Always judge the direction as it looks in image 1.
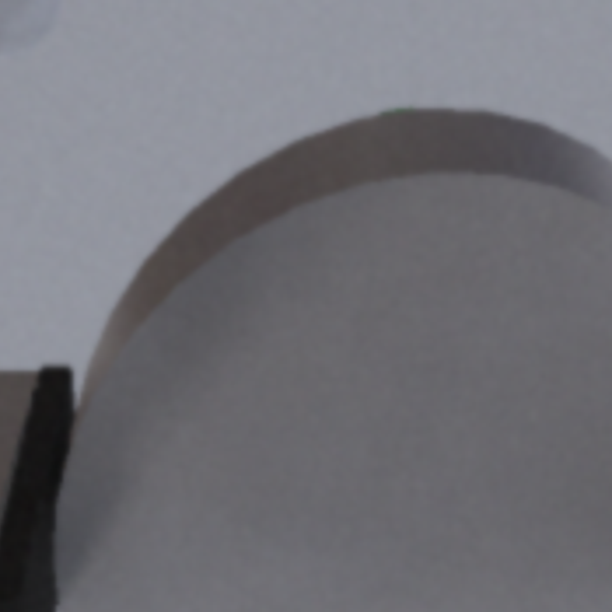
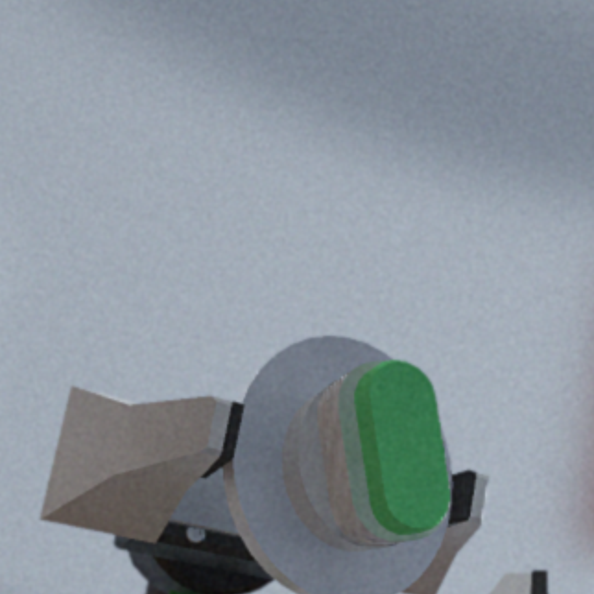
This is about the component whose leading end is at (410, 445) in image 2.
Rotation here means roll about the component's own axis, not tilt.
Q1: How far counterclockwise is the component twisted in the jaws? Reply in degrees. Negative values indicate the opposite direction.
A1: -20
